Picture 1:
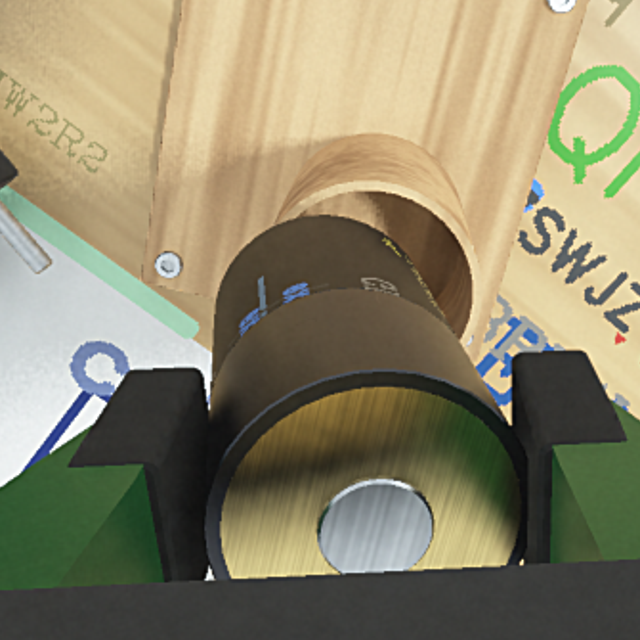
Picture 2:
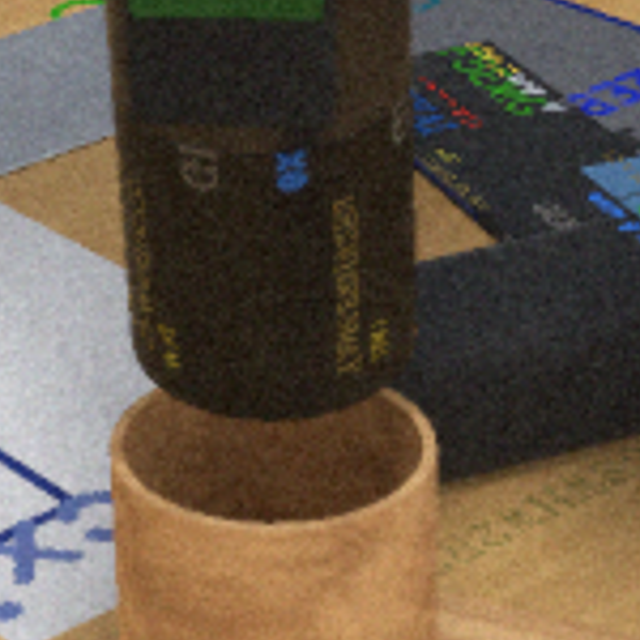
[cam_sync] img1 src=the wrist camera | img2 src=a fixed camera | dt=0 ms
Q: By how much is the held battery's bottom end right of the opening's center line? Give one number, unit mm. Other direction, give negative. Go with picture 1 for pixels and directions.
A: -6.8

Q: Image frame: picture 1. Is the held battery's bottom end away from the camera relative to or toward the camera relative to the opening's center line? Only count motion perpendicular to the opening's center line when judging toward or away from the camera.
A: Away

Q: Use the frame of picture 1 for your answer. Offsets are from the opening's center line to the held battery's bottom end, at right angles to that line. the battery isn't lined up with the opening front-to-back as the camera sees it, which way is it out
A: back, away from the camera

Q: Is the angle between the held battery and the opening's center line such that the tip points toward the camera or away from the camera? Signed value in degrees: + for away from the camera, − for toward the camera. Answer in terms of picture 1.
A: 1.5

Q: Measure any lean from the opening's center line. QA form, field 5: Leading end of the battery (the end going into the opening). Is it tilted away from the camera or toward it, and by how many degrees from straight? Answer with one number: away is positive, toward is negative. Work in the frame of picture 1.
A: 1.5°

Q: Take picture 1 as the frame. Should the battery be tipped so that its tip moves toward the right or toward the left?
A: Its tip should move toward the right.

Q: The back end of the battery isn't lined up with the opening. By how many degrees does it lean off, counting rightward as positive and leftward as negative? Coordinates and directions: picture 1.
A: +8.5°

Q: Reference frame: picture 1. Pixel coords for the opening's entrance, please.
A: (369, 294)

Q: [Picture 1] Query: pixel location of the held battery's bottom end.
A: (322, 319)

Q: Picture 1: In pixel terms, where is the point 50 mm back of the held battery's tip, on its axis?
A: (361, 472)

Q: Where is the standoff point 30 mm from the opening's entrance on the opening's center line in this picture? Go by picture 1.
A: (364, 364)

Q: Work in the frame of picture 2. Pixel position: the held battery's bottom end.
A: (273, 334)

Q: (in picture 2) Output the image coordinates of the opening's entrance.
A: (271, 442)

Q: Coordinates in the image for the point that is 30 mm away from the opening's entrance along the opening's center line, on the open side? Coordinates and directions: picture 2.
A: (265, 210)

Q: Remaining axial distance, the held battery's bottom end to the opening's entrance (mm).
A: 10.4 mm

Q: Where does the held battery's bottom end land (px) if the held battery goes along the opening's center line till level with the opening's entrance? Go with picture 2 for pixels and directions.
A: (275, 412)

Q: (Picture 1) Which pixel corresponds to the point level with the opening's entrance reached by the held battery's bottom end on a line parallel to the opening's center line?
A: (327, 298)
